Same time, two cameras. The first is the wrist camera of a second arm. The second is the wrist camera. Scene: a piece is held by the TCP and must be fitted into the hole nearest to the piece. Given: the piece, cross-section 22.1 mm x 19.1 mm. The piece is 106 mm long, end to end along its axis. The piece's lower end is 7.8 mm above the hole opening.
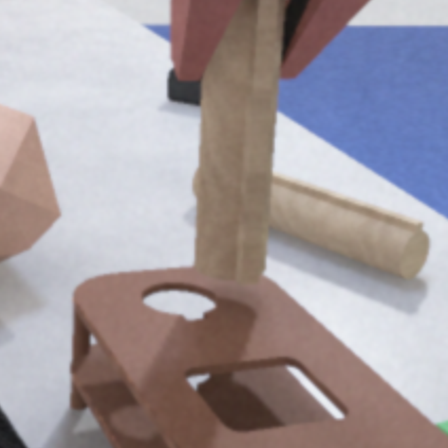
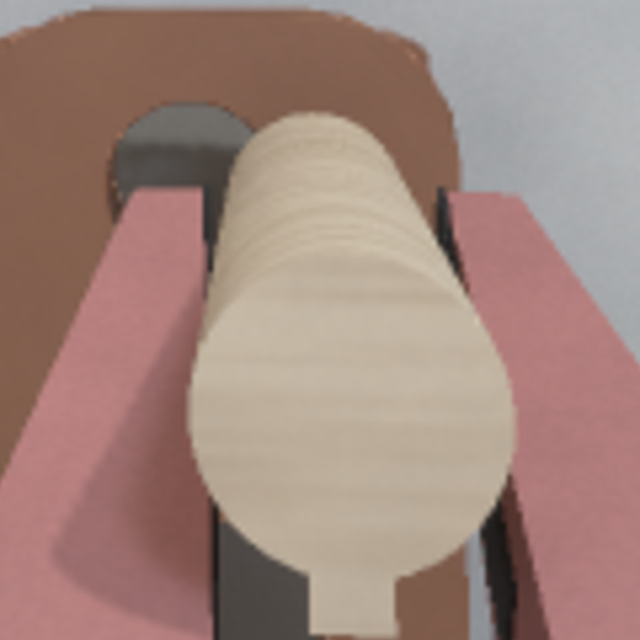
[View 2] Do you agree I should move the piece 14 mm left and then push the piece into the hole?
Yes. It's already straight, so go ahead.
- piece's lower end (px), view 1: (229, 266)
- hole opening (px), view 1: (179, 297)
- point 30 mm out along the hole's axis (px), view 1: (187, 188)
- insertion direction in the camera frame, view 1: [-0.07, 0.93, 0.36]
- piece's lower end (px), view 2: (314, 200)
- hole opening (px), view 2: (190, 189)
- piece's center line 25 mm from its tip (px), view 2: (319, 231)
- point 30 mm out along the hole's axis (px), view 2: (188, 224)
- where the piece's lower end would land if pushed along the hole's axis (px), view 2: (311, 192)
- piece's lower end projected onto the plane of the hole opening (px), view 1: (227, 293)

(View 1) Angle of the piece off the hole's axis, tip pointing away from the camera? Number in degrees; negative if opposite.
1

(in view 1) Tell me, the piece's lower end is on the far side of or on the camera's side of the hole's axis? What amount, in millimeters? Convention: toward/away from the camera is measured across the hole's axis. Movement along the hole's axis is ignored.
6 mm to the far side
